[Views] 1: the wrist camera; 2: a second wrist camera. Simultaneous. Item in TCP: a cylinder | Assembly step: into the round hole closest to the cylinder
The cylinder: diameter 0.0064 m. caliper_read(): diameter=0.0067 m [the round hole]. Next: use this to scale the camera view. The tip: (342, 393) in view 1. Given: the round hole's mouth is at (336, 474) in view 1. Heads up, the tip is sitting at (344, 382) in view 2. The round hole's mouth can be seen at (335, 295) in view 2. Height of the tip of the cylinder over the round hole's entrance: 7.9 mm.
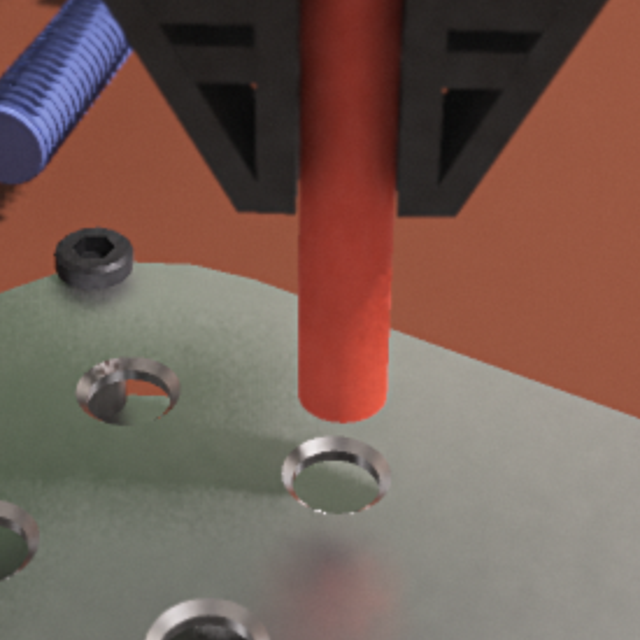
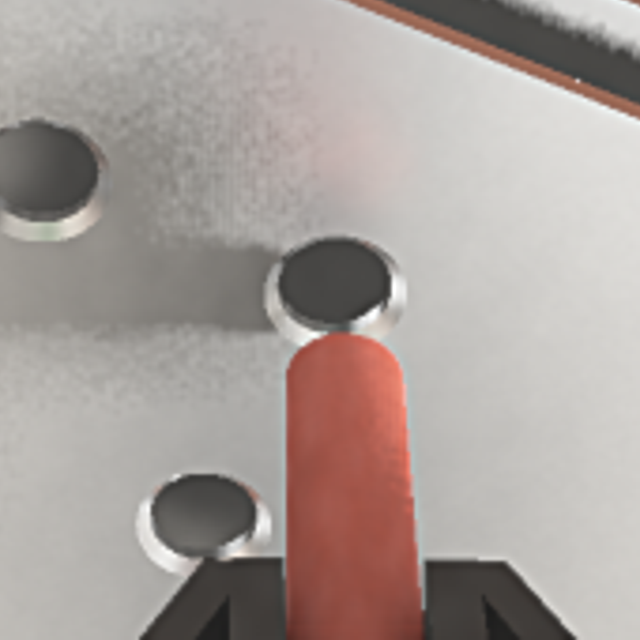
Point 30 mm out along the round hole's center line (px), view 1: (360, 133)
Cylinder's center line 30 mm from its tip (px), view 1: (350, 20)
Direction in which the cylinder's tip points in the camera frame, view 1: [-0.02, 0.85, 0.52]
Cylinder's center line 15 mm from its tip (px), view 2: (352, 577)
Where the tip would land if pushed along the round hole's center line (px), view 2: (335, 294)
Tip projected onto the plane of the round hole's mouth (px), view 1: (336, 473)
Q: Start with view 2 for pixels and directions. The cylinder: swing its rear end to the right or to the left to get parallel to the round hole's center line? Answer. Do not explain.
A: Right
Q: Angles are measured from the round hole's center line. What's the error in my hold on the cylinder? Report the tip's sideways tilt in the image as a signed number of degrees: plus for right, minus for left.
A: 2°
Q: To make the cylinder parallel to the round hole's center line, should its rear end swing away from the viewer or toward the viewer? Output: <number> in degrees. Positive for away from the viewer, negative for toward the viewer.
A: +1
